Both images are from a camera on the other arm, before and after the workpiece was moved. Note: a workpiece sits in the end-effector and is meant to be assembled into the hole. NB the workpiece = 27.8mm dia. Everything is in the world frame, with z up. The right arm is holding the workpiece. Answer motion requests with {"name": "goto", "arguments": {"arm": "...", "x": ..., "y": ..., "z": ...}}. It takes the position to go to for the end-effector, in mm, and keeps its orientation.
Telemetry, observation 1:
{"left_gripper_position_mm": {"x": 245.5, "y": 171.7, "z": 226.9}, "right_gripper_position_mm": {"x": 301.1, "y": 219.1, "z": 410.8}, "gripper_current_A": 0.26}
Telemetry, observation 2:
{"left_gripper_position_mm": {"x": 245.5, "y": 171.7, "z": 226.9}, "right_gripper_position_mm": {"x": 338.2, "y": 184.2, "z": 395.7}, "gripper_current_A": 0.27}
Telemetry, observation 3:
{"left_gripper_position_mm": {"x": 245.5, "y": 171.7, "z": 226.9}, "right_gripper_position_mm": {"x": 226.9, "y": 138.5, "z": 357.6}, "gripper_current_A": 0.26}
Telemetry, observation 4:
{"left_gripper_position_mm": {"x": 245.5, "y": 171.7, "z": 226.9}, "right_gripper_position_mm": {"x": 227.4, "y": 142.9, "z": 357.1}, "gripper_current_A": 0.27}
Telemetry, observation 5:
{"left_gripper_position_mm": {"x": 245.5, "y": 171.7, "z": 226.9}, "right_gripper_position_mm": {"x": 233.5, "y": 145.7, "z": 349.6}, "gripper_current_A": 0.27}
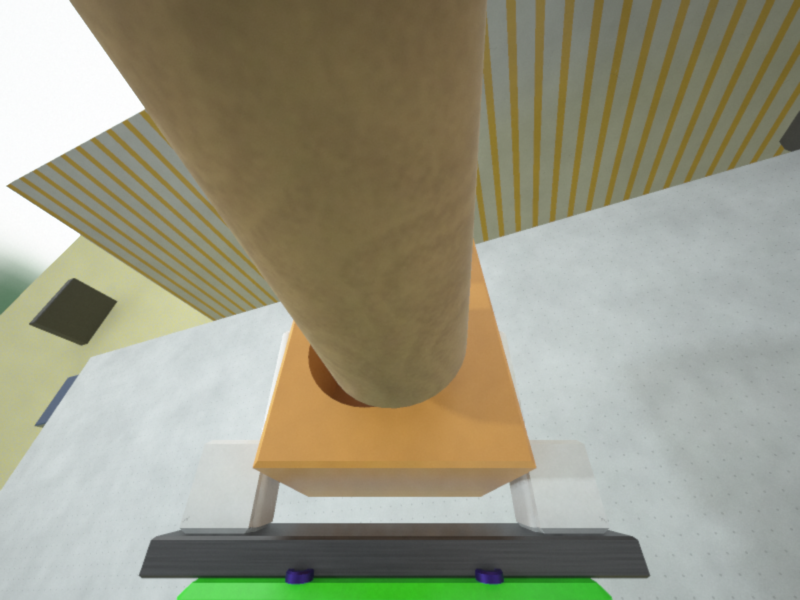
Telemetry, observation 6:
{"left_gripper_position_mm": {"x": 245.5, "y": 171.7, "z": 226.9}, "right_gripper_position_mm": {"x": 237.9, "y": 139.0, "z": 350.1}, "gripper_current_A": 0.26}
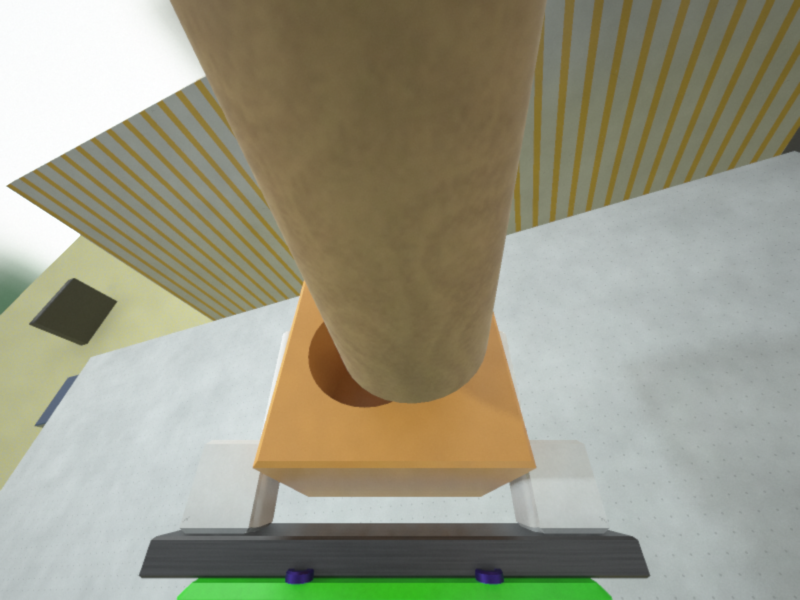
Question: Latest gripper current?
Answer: 0.26 A

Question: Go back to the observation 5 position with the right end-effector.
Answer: {"name": "goto", "arguments": {"arm": "right", "x": 233.5, "y": 145.7, "z": 349.6}}

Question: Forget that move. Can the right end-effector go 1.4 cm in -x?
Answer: {"name": "goto", "arguments": {"arm": "right", "x": 223.9, "y": 139.0, "z": 350.1}}
